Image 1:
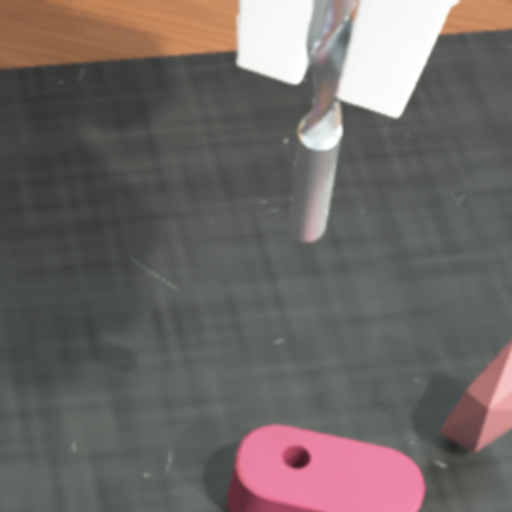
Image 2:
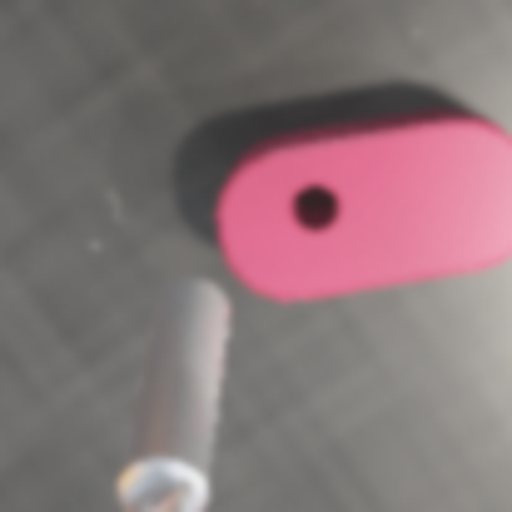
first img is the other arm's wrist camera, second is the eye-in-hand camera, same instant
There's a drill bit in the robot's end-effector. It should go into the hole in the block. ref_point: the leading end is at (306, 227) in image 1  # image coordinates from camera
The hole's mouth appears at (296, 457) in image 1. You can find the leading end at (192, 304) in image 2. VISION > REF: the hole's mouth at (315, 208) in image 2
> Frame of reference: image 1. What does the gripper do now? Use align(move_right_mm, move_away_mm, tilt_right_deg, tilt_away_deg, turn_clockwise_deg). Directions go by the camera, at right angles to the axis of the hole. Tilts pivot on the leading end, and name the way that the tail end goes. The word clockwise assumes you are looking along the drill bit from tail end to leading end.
align(11.1, -3.8, 3, 18, 0)
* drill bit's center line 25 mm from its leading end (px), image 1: (318, 141)
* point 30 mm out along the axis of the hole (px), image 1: (322, 374)
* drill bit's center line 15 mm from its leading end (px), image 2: (177, 397)
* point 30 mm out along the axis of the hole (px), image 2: (314, 252)
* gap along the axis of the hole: 63.6 mm
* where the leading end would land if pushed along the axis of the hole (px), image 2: (235, 193)
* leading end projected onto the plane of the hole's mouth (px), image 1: (256, 433)
